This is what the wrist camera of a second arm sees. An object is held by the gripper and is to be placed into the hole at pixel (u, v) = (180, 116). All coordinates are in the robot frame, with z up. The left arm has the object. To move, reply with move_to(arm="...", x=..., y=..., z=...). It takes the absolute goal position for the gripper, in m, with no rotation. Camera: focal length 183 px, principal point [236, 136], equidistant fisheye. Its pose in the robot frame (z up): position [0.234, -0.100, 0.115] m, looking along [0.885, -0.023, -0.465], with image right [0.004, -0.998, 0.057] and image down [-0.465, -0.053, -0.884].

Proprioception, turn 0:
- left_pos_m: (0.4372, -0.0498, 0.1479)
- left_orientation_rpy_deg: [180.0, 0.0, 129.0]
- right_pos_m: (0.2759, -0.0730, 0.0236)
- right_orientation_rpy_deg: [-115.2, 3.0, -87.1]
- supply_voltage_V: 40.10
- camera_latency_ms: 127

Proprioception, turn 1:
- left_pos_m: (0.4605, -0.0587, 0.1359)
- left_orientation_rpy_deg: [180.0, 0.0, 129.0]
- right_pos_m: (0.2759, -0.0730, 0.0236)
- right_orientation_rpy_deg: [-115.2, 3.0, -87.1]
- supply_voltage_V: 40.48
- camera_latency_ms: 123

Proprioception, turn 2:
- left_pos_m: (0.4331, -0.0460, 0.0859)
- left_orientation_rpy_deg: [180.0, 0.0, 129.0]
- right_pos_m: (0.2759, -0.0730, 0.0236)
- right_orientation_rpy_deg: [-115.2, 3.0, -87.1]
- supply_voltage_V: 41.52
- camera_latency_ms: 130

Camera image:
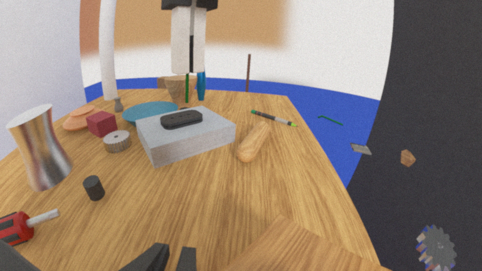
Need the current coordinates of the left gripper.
(0.4331, -0.0460, 0.0859)
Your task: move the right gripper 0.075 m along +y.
move_to(arm="right", x=0.2759, y=0.0020, z=0.0236)
